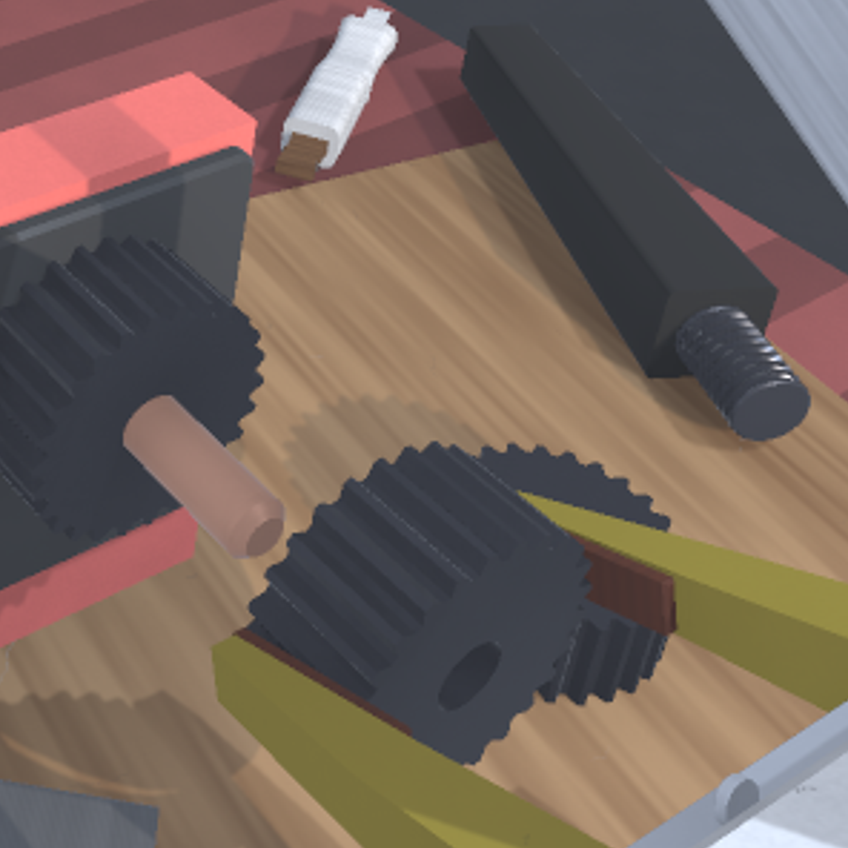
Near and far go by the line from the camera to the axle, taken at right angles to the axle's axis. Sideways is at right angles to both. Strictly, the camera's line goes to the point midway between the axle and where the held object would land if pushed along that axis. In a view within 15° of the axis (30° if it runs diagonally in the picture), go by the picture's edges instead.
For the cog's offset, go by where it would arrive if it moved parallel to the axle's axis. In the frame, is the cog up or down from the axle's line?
It's up from the line in the frame.
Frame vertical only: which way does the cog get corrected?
Toward the bottom
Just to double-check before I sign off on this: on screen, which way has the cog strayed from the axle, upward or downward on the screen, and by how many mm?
Upward, 5 mm
